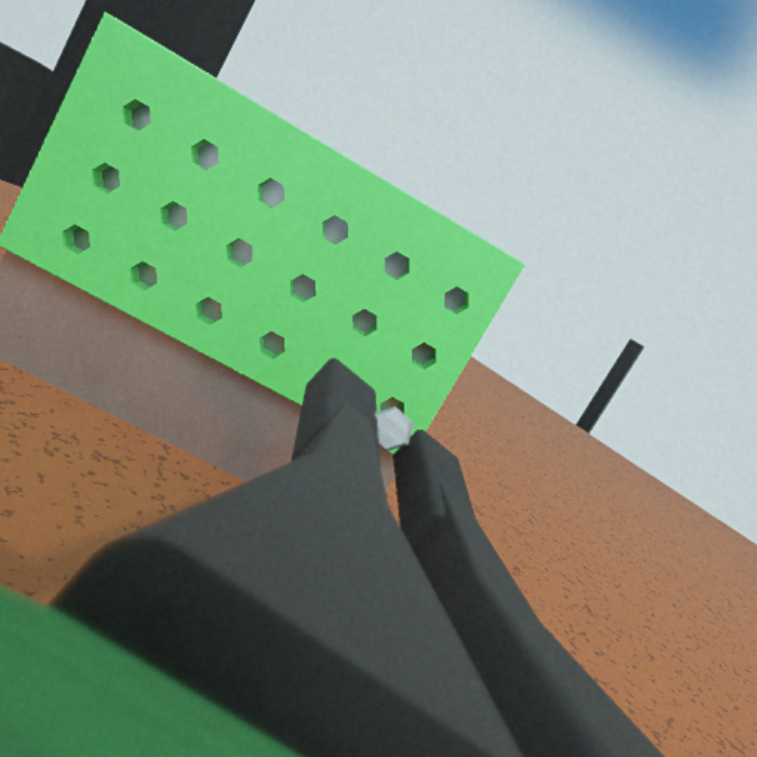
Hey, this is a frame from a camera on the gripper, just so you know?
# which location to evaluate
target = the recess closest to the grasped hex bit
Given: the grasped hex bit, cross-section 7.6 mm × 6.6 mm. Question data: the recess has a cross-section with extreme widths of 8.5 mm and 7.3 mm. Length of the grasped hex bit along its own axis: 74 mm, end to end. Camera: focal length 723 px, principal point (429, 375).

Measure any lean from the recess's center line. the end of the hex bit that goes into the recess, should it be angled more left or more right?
left
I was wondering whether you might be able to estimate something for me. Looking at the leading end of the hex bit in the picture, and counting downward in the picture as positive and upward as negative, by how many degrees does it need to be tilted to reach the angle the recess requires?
-16°
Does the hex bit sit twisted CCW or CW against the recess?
It sits twisted 12° CW.
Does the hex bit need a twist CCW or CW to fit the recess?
It needs a 12° twist CCW.
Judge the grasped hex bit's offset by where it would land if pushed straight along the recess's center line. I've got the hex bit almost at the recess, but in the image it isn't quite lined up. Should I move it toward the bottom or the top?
bottom
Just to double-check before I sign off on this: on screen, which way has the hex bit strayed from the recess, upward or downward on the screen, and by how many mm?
Upward, 2.4 mm
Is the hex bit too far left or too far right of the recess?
right
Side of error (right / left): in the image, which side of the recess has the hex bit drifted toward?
Right
